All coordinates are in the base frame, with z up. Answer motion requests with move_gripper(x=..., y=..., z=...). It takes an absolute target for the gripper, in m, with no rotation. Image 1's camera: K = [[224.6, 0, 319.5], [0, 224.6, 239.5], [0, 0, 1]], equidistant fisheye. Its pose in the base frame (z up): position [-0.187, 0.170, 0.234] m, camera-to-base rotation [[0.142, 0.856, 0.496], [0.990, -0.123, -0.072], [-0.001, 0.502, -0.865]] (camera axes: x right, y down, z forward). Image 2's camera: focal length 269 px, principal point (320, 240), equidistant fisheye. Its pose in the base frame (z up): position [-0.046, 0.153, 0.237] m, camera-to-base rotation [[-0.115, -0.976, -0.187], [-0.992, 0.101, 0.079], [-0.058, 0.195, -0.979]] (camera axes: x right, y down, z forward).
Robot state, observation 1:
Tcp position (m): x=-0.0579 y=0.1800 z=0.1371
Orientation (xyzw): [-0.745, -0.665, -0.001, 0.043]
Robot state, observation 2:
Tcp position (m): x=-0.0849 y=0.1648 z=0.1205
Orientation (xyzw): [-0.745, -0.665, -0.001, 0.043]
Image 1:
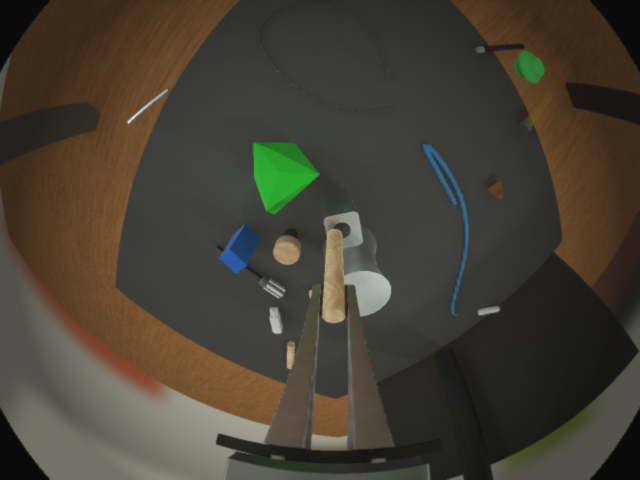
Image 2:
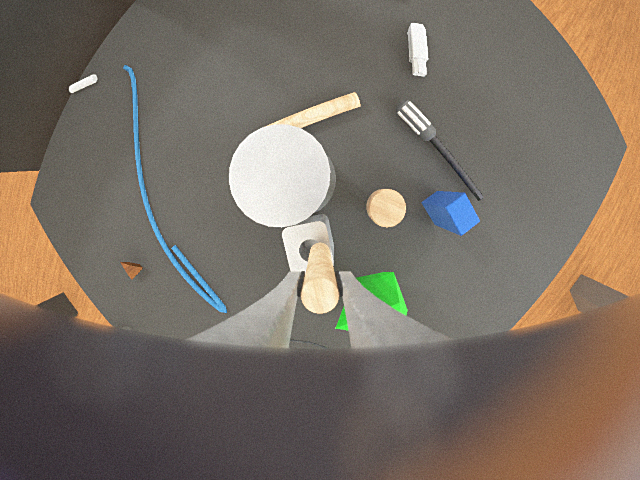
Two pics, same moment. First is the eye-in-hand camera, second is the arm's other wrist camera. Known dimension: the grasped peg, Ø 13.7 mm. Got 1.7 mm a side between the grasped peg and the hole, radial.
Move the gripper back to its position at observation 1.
move_gripper(x=-0.0579, y=0.1800, z=0.1371)
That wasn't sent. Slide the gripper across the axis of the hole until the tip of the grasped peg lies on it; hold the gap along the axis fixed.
move_gripper(x=-0.0848, y=0.1719, z=0.1205)
